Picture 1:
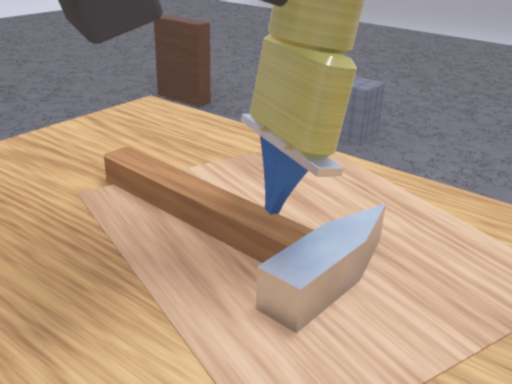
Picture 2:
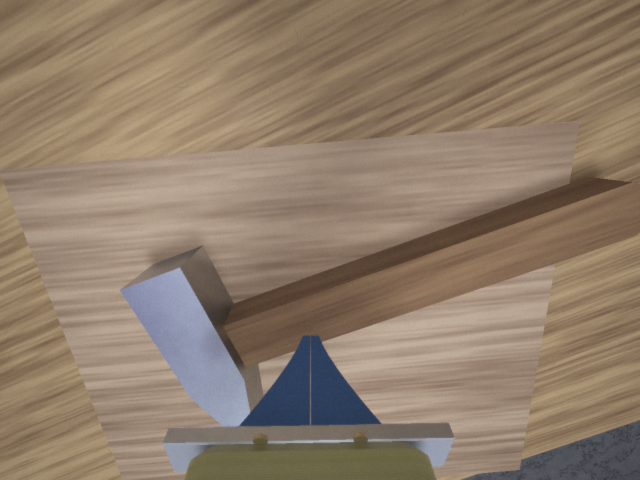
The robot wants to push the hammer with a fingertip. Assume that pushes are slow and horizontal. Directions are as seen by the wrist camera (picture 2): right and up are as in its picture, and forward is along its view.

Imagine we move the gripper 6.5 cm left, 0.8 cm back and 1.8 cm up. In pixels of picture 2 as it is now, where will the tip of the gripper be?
(177, 308)

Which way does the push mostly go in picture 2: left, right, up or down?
left

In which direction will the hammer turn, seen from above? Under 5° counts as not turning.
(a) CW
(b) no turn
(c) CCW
c
